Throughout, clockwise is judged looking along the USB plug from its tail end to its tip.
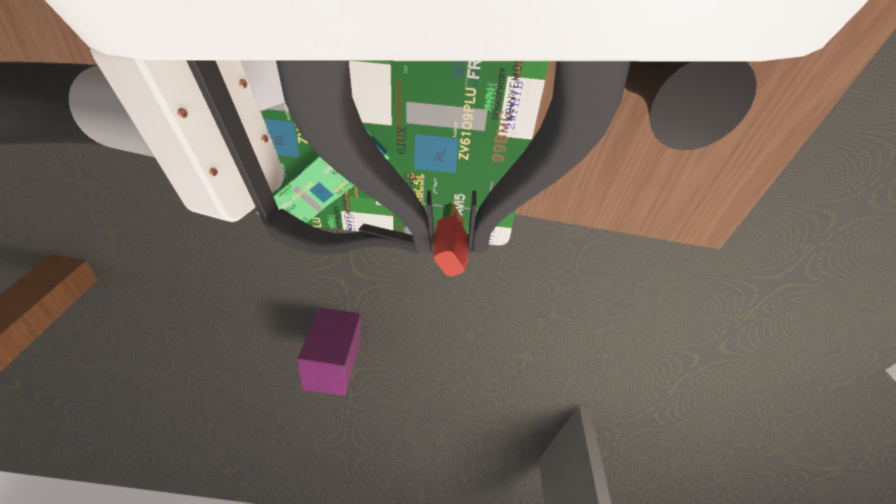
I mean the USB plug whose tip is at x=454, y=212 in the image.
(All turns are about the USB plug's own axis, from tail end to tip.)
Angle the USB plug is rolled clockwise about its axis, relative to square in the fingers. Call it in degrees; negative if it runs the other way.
-29.1

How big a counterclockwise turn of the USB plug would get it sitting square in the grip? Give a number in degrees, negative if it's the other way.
-29.1
